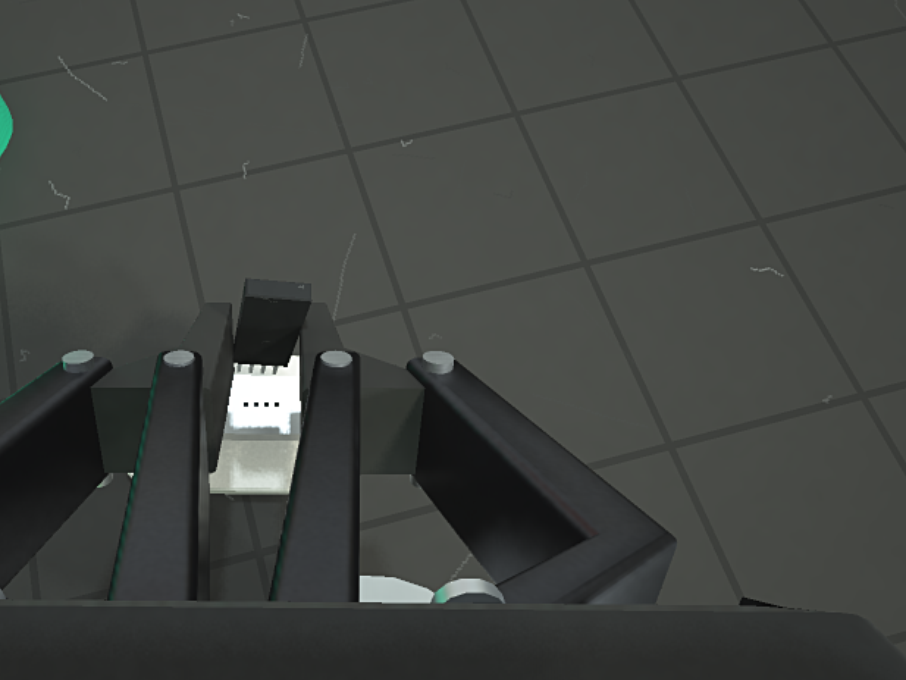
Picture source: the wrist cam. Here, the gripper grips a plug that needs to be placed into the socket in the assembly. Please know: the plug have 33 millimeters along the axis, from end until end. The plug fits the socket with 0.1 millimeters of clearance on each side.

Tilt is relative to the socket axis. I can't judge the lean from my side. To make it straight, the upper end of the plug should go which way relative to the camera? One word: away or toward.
toward
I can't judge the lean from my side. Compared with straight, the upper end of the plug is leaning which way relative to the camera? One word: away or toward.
away
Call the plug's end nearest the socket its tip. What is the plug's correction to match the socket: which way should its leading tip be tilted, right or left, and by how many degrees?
Right, 10.5 degrees
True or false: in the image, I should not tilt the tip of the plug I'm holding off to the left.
True
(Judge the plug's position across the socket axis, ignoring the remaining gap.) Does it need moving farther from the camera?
No.
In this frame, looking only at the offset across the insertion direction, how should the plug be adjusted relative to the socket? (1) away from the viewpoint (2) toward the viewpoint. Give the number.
2
